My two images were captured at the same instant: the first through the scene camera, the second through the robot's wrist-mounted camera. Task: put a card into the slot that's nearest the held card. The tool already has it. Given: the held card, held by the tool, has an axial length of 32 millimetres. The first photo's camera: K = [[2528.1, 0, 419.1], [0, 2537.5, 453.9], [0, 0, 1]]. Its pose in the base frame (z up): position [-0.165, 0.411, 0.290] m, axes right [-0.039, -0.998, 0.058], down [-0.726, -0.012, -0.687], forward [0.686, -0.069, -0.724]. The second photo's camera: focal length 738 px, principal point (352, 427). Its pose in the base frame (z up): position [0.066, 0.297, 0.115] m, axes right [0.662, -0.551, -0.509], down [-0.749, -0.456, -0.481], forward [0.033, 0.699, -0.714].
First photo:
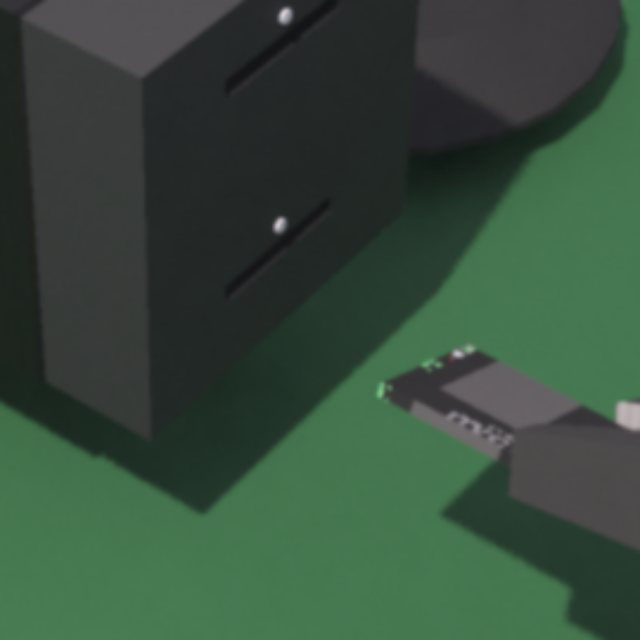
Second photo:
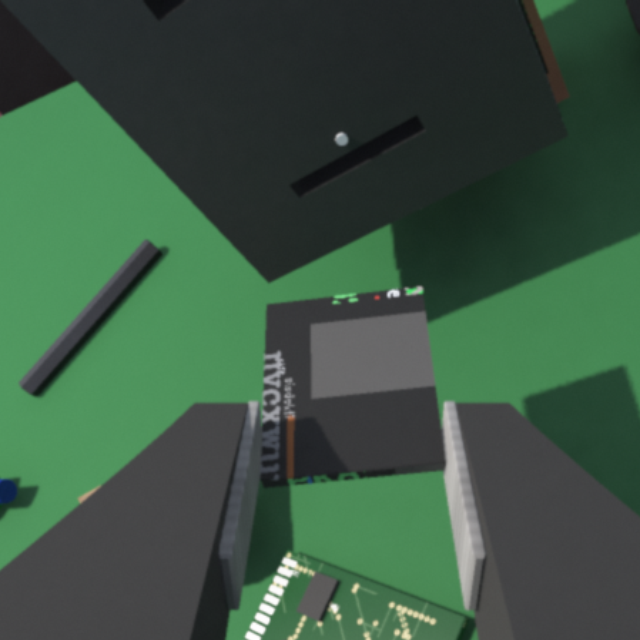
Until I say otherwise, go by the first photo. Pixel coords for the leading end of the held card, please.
(423, 369)
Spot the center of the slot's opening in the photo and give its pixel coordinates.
(279, 248)
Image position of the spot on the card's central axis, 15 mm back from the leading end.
(513, 416)
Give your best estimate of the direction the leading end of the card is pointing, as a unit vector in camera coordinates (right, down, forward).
[-0.82, -0.45, 0.36]
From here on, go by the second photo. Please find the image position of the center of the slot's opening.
(355, 158)
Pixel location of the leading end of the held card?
(344, 299)
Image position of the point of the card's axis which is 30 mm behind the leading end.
(352, 463)
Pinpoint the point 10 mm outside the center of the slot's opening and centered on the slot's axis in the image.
(358, 195)
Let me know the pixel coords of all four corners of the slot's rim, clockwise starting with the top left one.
(289, 185), (417, 114), (426, 130), (299, 198)
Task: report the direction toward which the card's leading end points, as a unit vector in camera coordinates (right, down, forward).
[-0.04, -0.81, 0.58]
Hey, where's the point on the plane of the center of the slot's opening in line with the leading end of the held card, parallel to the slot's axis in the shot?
(338, 183)
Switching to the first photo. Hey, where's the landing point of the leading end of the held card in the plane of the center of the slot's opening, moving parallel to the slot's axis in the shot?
(257, 281)
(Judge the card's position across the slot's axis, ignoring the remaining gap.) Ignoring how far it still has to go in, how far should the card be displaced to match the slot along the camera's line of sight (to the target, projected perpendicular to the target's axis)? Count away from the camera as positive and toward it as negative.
+1.3 mm
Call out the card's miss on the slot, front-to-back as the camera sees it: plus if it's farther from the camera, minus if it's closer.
-1.3 mm
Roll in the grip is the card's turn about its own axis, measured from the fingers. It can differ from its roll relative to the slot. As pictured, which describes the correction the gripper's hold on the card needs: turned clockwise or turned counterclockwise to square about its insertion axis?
It needs to be turned clockwise.
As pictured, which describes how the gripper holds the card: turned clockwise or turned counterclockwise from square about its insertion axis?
It's held turned counterclockwise from square.
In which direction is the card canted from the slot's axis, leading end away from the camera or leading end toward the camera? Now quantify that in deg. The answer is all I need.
0°
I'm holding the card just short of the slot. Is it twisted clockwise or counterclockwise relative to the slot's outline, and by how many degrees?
Clockwise, 24 degrees.
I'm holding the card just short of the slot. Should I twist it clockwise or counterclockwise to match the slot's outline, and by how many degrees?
Counterclockwise, 24 degrees.
